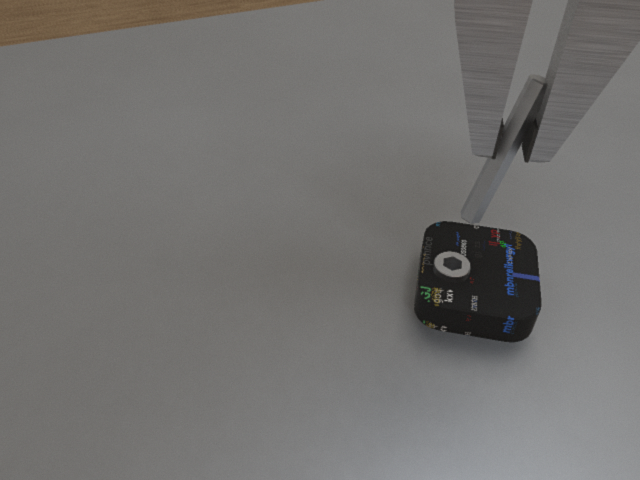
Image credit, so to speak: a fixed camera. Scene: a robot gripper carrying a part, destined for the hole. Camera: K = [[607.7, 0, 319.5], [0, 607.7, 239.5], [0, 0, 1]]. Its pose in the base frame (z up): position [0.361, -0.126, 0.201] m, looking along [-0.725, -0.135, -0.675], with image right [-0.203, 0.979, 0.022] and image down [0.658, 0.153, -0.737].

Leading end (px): [469, 218]
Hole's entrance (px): [452, 263]
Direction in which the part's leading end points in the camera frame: [-0.27, 0.77, 0.58]
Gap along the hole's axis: 26.6 mm
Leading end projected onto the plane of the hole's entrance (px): [457, 265]

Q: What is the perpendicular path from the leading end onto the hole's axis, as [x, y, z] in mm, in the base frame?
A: [-0.9, -2.1, 0.0]

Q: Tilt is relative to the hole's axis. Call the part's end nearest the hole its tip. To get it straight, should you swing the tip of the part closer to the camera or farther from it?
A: farther

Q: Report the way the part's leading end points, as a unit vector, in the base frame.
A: [0.14, -0.22, -0.97]

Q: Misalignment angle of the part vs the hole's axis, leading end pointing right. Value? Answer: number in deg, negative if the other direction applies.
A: -12

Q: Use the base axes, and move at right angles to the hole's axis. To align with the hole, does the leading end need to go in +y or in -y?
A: -y

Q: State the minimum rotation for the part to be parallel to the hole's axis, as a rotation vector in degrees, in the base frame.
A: [13, 8, 0]
